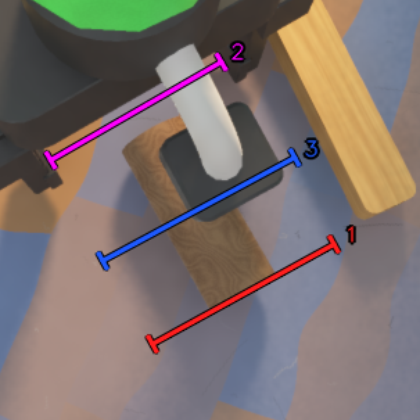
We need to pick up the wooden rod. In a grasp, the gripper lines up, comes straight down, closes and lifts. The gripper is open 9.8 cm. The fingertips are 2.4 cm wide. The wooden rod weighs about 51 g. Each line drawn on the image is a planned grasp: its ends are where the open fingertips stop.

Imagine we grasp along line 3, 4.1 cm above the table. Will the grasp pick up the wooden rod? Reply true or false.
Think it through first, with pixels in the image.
Open fingertips: (102, 260) and (294, 157)
Way in: clear.
Between the pads: nothing. They close 0.6 cm short of it.
Answer: false
